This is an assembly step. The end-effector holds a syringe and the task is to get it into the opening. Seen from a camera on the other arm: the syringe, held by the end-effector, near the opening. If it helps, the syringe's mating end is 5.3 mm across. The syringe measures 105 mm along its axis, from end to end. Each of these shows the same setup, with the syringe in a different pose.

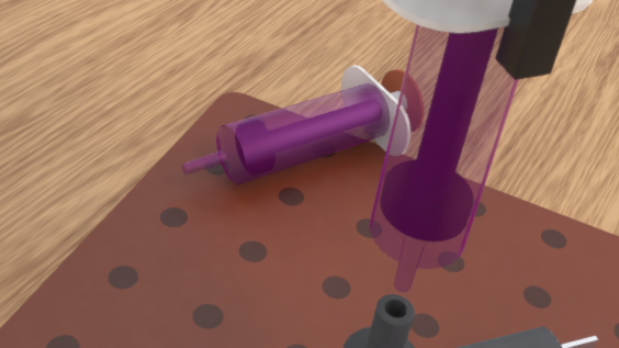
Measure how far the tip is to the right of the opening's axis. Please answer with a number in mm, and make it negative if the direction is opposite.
0.0

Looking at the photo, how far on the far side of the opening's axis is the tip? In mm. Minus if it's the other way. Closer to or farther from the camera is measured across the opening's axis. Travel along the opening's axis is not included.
0.0

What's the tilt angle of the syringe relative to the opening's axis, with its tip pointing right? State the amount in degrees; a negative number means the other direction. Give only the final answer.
0.0
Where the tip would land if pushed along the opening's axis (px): (395, 308)
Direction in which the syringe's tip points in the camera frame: [-0.14, 0.82, 0.56]

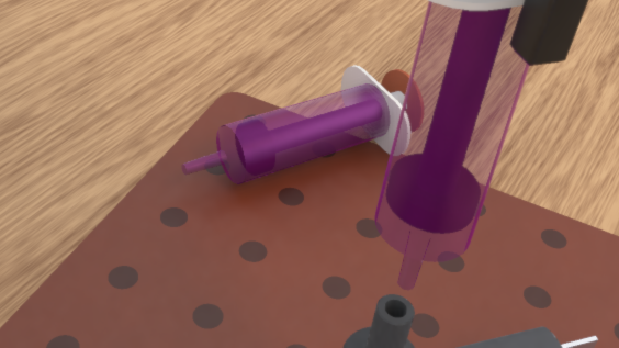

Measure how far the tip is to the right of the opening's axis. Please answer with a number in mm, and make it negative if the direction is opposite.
0.8

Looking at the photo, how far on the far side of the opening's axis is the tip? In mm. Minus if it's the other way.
-1.8

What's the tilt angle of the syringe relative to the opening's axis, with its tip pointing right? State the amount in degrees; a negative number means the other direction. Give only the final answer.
-0.4
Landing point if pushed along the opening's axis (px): (397, 314)
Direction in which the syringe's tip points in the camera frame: [-0.16, 0.84, 0.52]

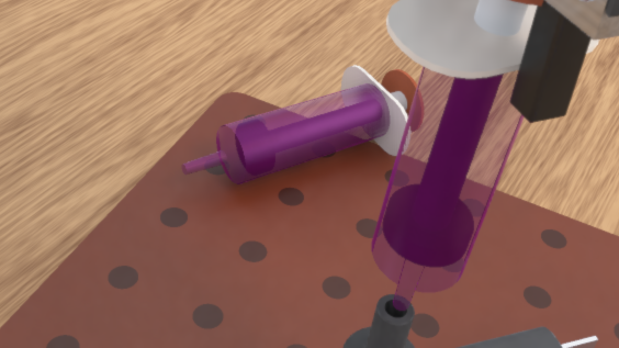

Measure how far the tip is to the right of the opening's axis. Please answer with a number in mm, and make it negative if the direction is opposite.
0.9

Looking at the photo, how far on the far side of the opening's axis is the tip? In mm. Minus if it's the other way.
0.8

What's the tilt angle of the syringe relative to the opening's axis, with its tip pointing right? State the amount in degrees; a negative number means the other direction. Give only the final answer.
-2.0
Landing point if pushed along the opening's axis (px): (399, 307)
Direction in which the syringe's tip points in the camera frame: [-0.16, 0.80, 0.58]

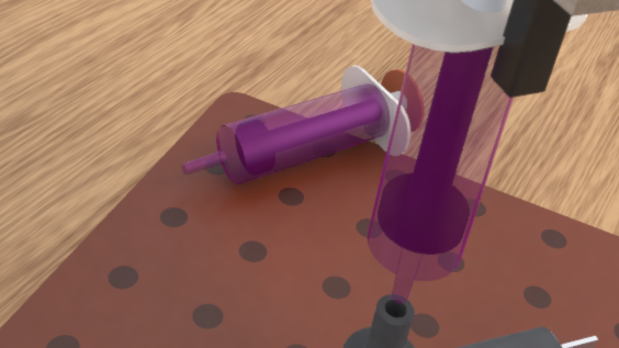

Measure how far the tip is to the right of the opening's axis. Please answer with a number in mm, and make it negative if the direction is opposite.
0.1

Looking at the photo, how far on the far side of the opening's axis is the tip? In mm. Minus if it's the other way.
0.1

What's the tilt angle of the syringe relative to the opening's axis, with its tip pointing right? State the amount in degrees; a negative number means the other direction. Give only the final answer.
0.0
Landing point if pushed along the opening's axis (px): (396, 308)
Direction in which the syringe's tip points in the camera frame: [-0.14, 0.82, 0.56]

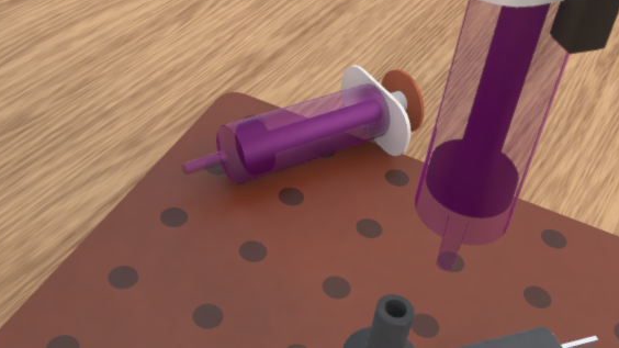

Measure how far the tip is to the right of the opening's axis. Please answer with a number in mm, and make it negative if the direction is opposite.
8.7

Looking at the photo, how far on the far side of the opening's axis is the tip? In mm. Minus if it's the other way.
8.0

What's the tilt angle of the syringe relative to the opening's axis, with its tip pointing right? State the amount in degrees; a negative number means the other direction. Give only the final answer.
0.0
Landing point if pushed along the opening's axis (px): (434, 297)
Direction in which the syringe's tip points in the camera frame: [-0.14, 0.82, 0.56]

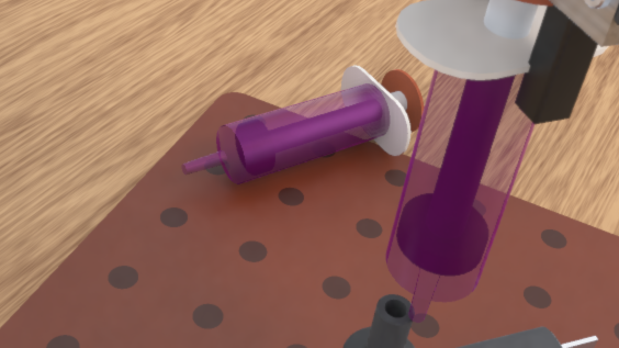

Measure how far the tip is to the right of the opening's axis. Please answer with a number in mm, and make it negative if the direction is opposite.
5.6

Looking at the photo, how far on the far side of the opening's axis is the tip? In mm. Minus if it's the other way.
-0.7

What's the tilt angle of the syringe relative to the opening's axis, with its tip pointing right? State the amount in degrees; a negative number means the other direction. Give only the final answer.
-0.3
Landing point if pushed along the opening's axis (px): (416, 317)
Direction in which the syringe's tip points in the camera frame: [-0.14, 0.82, 0.56]

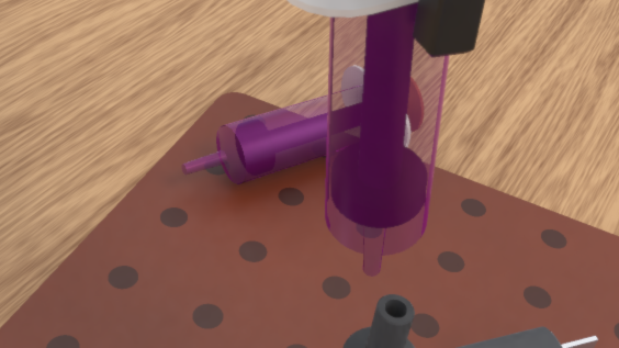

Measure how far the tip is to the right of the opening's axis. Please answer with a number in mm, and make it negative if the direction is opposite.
-8.4

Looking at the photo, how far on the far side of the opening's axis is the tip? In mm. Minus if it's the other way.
-7.2

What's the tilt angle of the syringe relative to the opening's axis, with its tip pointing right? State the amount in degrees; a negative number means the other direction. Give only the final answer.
5.7
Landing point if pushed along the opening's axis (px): (358, 320)
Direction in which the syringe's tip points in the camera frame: [-0.02, 0.79, 0.62]
